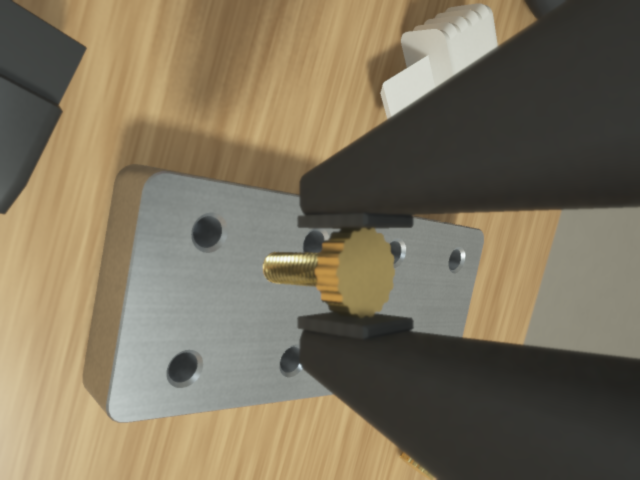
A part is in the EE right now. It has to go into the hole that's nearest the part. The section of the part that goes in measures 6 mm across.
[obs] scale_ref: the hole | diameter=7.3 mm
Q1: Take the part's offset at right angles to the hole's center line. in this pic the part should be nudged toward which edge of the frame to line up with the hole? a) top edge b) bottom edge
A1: a
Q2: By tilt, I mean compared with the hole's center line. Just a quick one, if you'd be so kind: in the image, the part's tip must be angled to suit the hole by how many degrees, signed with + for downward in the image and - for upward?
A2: -12°
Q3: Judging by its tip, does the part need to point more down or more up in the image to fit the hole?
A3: up
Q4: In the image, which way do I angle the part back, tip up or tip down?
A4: Tip up
